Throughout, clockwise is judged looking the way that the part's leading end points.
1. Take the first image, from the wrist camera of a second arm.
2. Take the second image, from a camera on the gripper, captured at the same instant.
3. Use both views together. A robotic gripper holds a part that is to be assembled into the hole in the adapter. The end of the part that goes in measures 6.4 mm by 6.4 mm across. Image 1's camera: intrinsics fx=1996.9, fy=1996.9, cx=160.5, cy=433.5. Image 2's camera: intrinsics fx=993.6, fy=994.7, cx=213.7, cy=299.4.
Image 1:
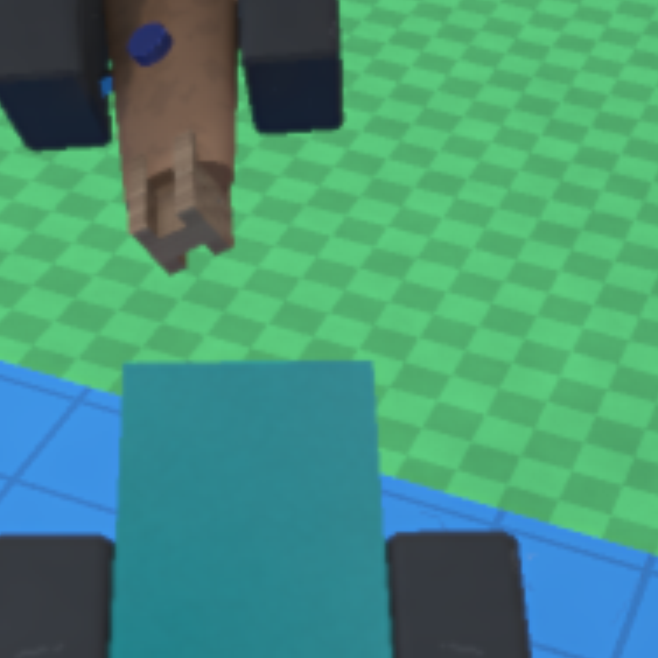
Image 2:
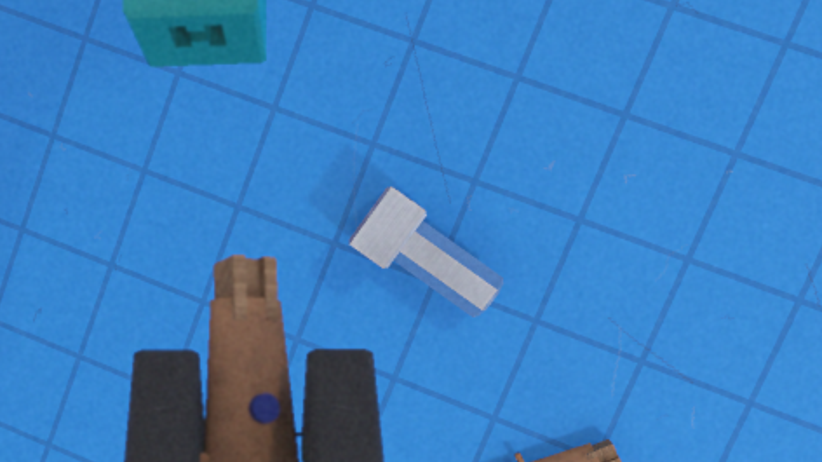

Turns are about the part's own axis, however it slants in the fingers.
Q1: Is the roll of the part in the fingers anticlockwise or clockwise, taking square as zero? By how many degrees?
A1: clockwise, 26 degrees
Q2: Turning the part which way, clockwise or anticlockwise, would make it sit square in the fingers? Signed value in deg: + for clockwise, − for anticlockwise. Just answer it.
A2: -26
